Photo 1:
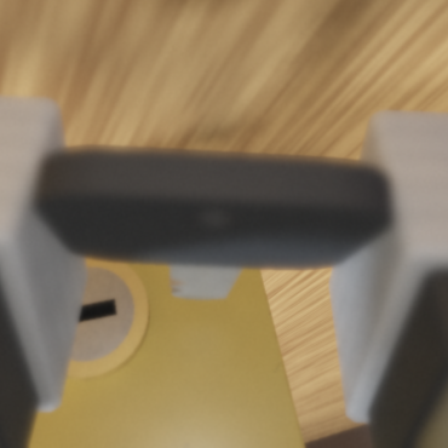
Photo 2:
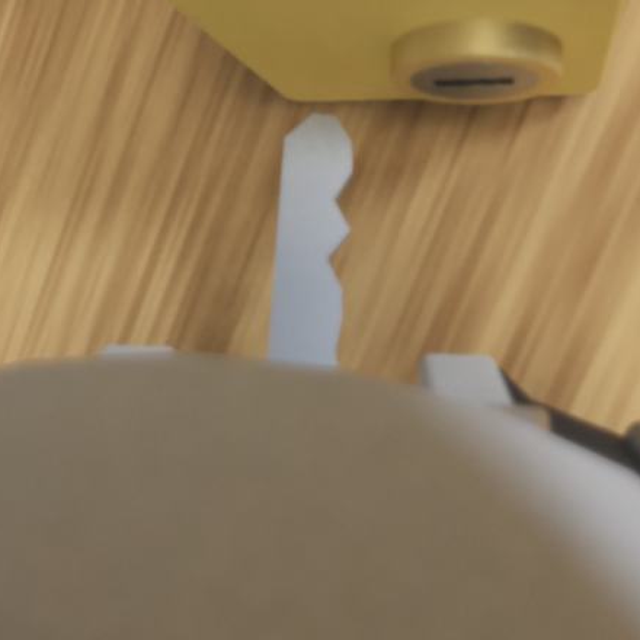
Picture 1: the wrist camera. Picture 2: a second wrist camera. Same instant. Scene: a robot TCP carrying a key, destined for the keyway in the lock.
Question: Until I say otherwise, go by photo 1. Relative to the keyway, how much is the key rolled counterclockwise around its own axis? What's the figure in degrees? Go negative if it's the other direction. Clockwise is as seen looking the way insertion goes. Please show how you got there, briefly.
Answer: Across its leading end, its midline runs from (188, 291) to (204, 292)
Matched to the keyway, that would run from (188, 293) to (204, 290)
So it's rolled about 14° clockwise
=> -14

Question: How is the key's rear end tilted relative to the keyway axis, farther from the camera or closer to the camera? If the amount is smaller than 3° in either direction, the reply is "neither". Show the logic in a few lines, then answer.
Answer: If it were straight, the key would be seen about 16° from end-on
It's seen about 7° from end-on
Its rear end leans 16 - 7 = 9° closer to the camera, so its leading end points farther from the camera
=> closer

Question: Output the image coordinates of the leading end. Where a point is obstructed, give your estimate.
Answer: (196, 291)

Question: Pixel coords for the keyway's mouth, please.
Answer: (87, 312)

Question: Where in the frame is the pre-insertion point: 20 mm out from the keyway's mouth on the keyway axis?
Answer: (64, 273)

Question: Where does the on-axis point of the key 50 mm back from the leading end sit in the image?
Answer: (212, 211)

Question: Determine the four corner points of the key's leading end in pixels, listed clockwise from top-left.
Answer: (188, 284), (205, 284), (204, 299), (187, 299)

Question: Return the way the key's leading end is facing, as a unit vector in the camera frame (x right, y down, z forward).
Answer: [-0.06, 0.38, 0.92]

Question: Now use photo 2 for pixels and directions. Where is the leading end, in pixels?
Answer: (324, 118)

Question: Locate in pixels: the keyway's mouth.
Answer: (474, 81)

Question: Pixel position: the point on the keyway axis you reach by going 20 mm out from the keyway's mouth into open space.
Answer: (466, 260)

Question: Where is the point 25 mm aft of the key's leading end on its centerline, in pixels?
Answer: (308, 332)

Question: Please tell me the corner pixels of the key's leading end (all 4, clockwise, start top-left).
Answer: (312, 114), (335, 115), (335, 122), (313, 121)

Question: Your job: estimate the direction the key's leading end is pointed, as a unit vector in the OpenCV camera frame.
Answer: [0.07, -0.99, 0.10]

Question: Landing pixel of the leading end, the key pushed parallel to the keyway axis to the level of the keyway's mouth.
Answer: (325, 83)

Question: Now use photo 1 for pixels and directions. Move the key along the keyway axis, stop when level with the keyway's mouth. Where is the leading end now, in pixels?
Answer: (196, 298)

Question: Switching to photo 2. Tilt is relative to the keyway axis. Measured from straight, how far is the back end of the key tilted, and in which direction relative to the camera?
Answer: 9°, toward the camera
